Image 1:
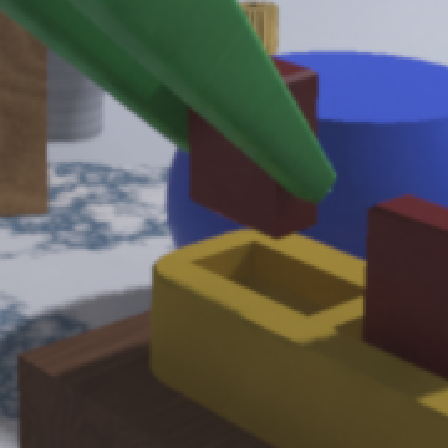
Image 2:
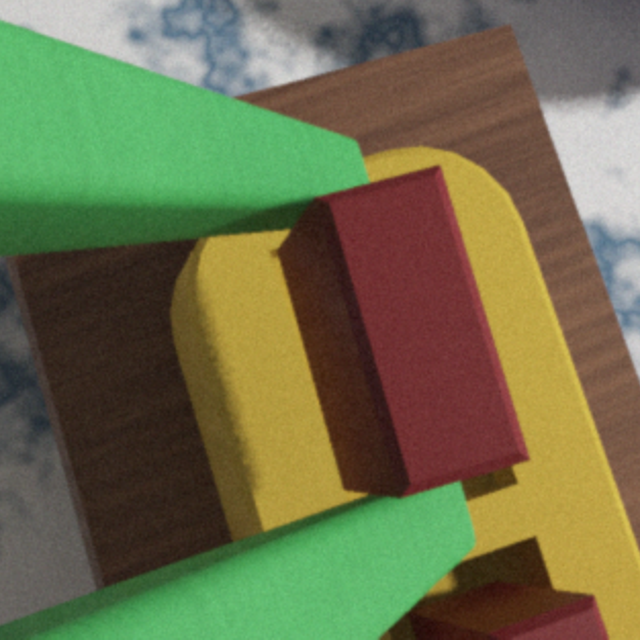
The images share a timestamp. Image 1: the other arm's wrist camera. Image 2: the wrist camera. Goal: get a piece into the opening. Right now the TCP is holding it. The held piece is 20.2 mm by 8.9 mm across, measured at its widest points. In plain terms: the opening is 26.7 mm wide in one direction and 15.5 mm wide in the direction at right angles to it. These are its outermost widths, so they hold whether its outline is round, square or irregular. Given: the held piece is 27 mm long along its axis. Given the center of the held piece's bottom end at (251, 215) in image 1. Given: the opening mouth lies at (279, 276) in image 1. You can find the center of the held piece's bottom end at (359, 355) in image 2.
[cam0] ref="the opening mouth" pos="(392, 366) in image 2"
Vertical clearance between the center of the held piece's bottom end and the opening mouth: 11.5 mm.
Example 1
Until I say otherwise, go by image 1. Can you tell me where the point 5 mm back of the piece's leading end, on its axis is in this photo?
(251, 186)
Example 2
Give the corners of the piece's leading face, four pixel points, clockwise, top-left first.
(196, 203), (229, 191), (310, 227), (276, 240)
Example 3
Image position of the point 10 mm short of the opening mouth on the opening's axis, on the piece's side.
(281, 219)
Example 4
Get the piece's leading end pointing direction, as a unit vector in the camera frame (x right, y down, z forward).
[0.05, 0.96, 0.26]
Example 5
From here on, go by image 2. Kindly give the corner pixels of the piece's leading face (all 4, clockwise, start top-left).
(286, 258), (370, 236), (433, 453), (348, 478)
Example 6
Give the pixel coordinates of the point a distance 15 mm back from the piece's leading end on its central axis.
(391, 340)
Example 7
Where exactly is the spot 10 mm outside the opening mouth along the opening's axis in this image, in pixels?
(420, 354)
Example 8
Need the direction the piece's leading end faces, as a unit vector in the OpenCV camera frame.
[-0.10, 0.22, 0.97]
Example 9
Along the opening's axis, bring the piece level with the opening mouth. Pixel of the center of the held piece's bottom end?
(333, 368)
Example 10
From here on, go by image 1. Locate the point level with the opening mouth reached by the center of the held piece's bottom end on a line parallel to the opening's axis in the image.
(250, 281)
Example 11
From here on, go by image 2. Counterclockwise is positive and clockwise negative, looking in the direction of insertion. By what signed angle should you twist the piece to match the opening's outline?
+2°
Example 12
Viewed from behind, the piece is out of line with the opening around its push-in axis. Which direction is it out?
Clockwise
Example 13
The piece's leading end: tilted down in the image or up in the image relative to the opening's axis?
Up
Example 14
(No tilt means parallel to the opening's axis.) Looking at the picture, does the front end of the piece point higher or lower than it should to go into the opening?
higher
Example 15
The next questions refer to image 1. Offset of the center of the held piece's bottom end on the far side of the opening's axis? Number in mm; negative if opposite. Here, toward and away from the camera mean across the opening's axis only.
-2.9
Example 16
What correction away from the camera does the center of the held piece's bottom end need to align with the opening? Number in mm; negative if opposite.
2.9
